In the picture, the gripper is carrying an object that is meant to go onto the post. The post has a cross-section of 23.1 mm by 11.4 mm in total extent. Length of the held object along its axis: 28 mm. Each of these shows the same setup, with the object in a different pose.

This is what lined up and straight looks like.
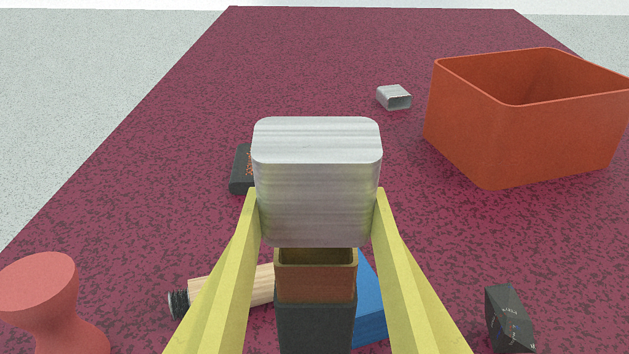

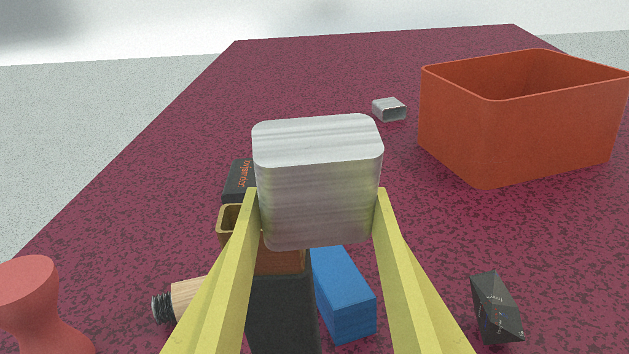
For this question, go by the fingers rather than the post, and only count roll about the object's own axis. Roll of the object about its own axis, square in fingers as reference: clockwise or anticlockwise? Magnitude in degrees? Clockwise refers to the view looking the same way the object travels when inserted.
7.7 deg anticlockwise

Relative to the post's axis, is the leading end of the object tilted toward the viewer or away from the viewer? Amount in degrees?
5.2 deg away

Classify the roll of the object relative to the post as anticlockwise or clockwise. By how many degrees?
7.7 deg anticlockwise

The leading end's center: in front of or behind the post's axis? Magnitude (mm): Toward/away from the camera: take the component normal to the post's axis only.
10 mm in front

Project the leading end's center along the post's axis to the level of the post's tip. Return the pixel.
(316, 233)

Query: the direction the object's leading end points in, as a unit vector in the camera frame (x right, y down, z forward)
[0.00, 0.71, 0.71]

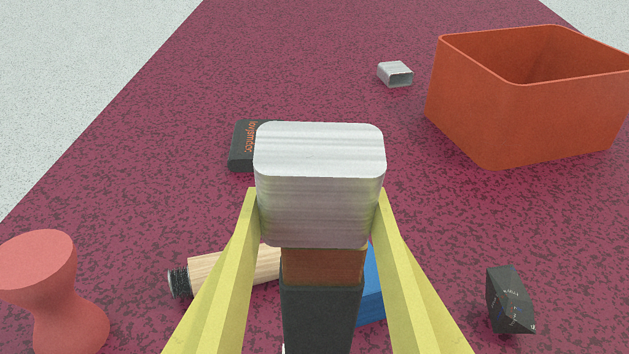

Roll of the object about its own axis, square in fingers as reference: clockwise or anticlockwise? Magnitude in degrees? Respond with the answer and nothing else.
0.1 deg clockwise

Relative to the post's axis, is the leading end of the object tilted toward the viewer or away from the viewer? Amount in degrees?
3.2 deg away

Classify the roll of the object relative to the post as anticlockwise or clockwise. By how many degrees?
0.0 deg

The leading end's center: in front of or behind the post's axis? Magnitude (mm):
0 mm

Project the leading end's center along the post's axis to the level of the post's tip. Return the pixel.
(314, 232)

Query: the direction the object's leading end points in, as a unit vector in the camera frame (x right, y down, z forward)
[-0.03, 0.63, 0.78]

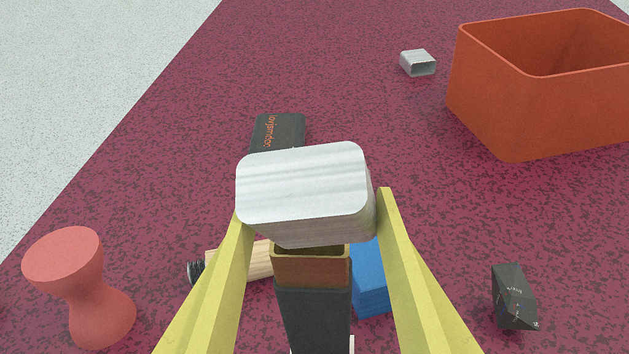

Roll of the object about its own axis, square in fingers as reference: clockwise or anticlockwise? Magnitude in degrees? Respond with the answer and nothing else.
2.8 deg anticlockwise

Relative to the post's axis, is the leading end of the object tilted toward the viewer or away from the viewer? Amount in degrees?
19.0 deg away

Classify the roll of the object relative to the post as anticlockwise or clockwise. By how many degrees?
3.2 deg anticlockwise

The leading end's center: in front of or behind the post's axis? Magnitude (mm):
2 mm in front

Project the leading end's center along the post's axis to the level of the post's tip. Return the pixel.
(326, 243)

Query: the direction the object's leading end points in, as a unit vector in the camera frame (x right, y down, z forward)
[0.21, 0.33, 0.92]

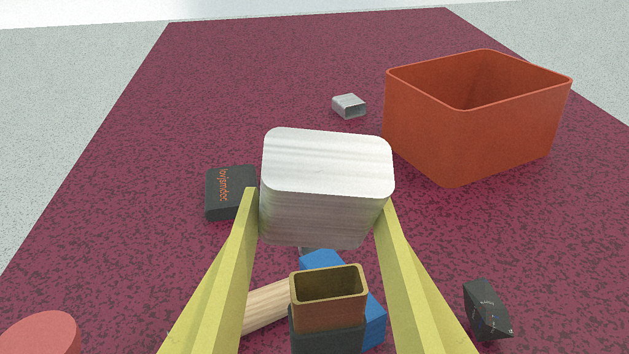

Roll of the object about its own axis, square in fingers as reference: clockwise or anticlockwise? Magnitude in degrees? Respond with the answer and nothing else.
1.0 deg clockwise

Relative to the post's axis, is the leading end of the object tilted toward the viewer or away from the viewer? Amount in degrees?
14.1 deg away

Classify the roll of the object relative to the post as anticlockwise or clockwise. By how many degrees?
9.0 deg clockwise

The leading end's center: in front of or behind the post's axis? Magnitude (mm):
2 mm behind

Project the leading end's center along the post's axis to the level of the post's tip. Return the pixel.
(311, 277)

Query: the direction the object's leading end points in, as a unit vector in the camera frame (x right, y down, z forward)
[-0.13, 0.51, 0.85]

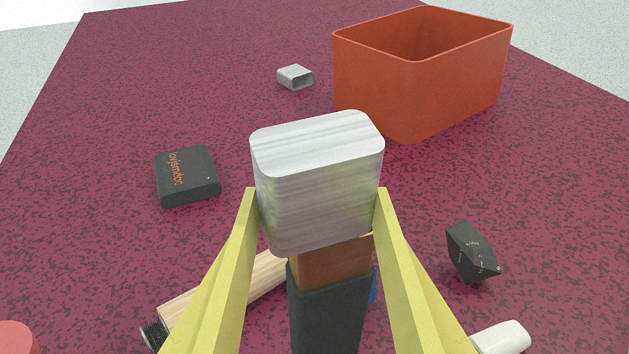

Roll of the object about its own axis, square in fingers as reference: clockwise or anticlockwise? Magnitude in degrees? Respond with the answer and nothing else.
19.4 deg anticlockwise

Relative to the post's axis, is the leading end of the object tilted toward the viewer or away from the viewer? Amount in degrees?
0.1 deg away

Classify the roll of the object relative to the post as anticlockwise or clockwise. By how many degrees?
0.0 deg

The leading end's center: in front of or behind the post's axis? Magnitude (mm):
2 mm in front

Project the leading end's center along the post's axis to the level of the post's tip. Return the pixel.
(315, 233)

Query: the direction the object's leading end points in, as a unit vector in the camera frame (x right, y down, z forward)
[0.00, 0.69, 0.72]

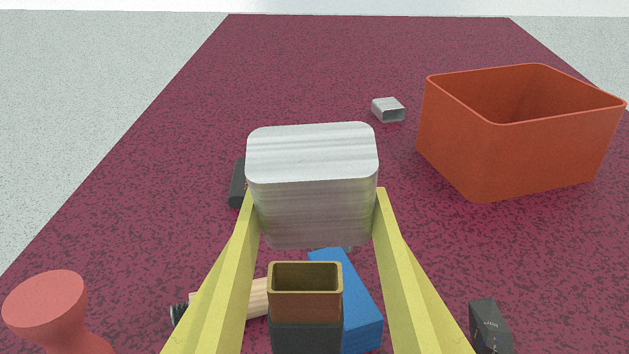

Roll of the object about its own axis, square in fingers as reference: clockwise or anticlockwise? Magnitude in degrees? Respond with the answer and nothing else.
1.6 deg anticlockwise

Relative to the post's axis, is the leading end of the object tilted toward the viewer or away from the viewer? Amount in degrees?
8.1 deg away

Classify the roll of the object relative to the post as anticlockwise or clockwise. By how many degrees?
1.4 deg anticlockwise

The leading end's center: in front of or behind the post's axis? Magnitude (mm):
1 mm in front

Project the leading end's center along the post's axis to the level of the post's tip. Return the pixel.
(317, 279)

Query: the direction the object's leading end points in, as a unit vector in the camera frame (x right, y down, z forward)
[0.06, 0.60, 0.80]

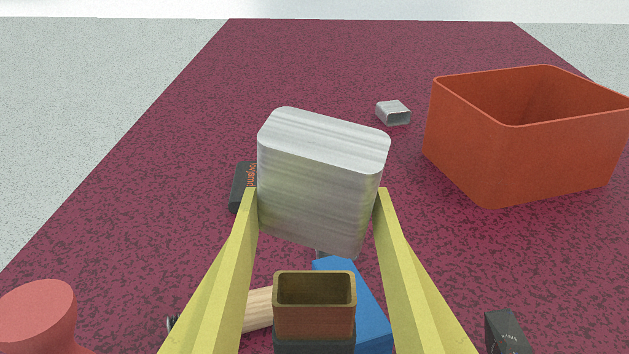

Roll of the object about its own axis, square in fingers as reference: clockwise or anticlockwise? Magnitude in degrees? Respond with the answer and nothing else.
17.7 deg clockwise

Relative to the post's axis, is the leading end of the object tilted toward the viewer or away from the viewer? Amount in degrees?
0.0 deg

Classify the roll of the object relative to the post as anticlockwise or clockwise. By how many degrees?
17.7 deg clockwise

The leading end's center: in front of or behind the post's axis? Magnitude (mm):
7 mm behind

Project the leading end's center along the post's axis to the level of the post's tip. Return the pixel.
(313, 265)

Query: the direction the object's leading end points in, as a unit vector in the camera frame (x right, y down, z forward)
[-0.09, 0.72, 0.69]
